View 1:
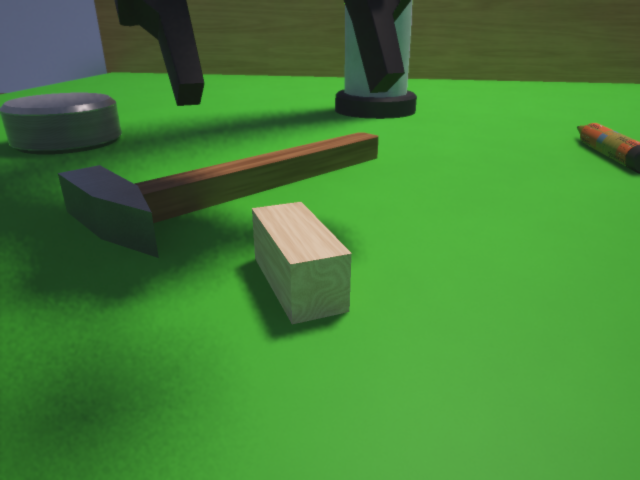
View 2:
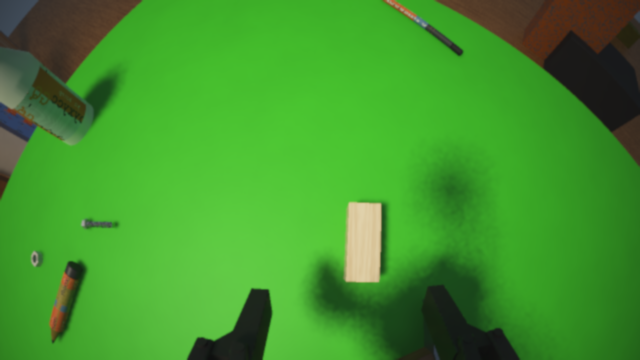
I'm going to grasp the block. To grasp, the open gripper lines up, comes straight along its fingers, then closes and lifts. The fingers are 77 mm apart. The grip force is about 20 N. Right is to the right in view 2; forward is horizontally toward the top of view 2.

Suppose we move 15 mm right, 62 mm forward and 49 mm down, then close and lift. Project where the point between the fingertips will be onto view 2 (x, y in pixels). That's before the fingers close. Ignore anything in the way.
(364, 201)

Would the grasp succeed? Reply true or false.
true

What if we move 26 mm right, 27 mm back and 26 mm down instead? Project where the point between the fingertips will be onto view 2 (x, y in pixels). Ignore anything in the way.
(389, 337)

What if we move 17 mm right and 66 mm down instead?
(365, 289)
